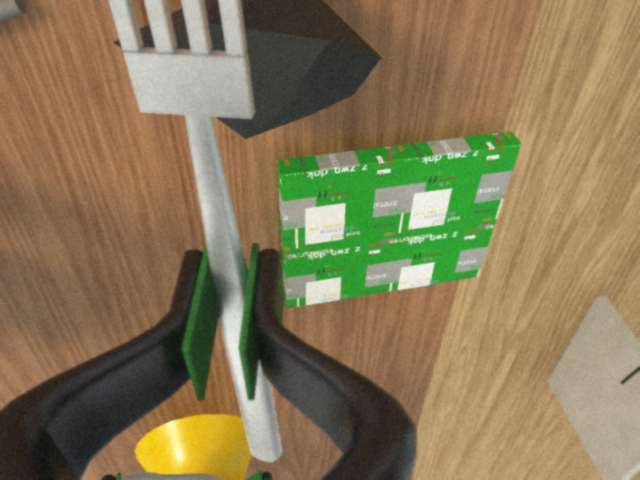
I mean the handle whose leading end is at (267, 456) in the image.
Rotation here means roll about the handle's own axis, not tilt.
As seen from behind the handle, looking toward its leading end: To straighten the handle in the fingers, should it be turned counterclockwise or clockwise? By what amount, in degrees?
Counterclockwise, 9.2°
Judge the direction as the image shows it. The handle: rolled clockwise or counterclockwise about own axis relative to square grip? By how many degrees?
Clockwise, 9.2°
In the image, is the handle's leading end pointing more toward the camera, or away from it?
Away
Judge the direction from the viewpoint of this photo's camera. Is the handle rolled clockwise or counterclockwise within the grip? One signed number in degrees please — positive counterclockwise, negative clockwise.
-9.2
